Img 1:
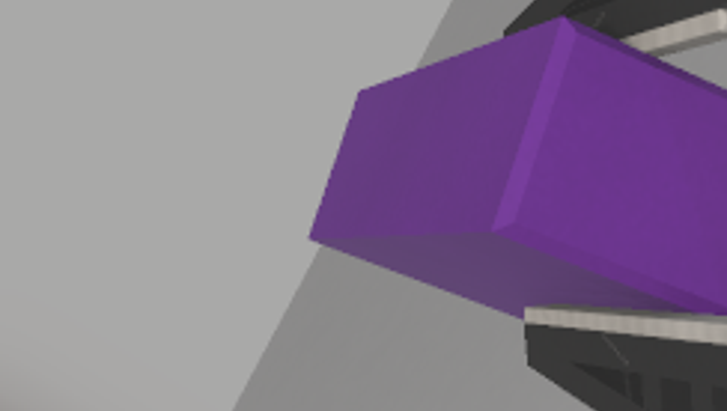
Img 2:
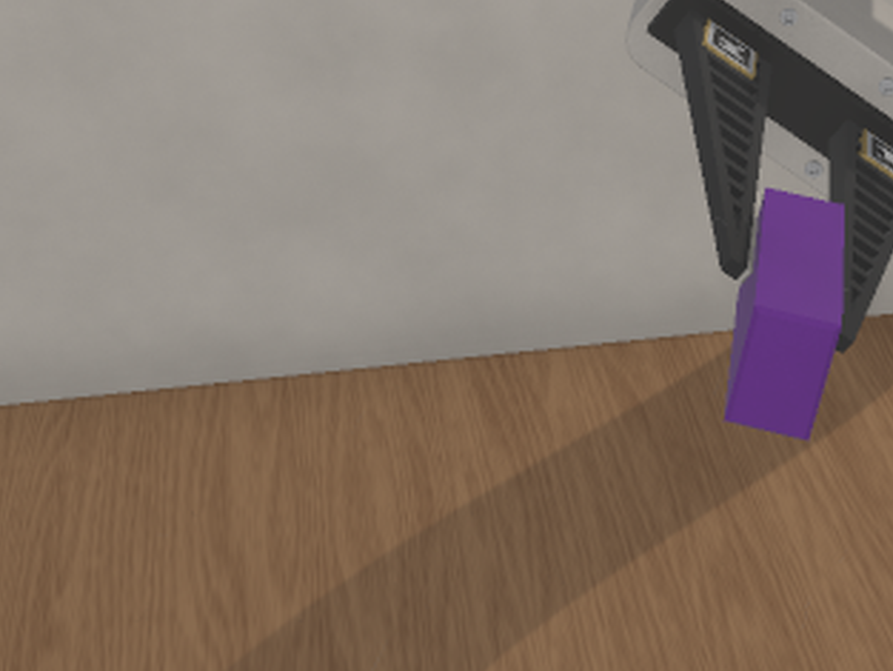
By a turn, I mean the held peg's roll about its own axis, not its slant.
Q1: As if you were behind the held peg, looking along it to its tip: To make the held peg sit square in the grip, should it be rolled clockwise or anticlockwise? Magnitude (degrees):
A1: anticlockwise, 24°
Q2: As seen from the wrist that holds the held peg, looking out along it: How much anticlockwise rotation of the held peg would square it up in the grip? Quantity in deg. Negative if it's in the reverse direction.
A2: 24
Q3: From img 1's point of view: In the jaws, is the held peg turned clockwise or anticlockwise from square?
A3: clockwise
